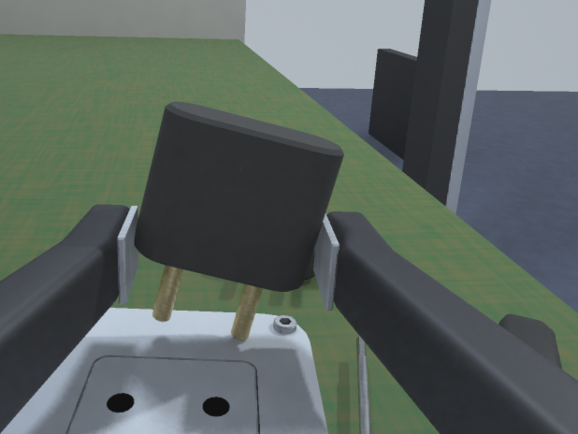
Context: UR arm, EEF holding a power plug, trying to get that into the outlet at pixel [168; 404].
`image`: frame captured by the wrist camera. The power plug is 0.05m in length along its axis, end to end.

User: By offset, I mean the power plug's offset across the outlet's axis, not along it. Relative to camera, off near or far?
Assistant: Far

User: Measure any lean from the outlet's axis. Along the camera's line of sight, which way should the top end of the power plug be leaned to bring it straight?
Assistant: Toward the camera

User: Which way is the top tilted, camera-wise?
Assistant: Away from the camera.

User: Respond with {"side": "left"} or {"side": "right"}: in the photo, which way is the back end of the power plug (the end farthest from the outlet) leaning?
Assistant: {"side": "right"}

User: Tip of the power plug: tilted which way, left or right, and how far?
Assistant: 13° to the left

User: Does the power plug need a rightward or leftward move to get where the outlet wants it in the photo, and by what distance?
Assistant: Leftward, 6.6 mm

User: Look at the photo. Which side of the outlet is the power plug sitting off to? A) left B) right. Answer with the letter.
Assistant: B
